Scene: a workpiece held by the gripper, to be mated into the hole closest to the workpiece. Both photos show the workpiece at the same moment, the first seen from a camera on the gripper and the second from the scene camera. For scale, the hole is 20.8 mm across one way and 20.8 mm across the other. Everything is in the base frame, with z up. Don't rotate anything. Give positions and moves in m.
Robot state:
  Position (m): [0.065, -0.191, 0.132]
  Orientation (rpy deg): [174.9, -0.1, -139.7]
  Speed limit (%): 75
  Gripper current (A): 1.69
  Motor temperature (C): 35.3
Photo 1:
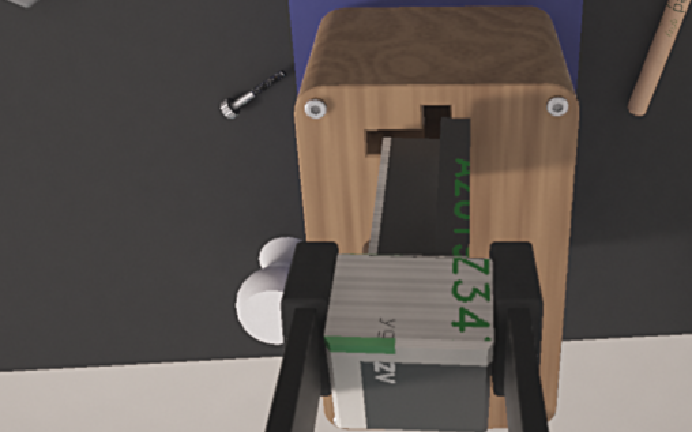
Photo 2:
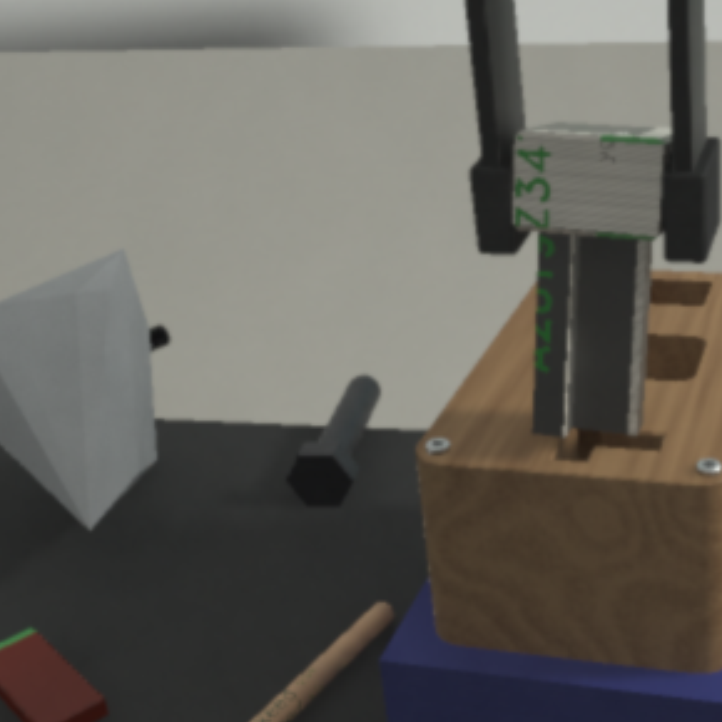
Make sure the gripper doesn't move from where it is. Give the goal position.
[0.065, -0.191, 0.132]
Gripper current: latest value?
1.69 A
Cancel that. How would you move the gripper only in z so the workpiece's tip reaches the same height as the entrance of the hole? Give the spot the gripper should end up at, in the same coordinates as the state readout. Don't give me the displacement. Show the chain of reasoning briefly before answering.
Now at [0.065, -0.191, 0.132]
Move by [0.000, 0.000, -0.003]
x: 0.065 + 0.000 = 0.065
y: -0.191 + 0.000 = -0.191
z: 0.132 - 0.003 = 0.129
Answer: [0.065, -0.191, 0.129]
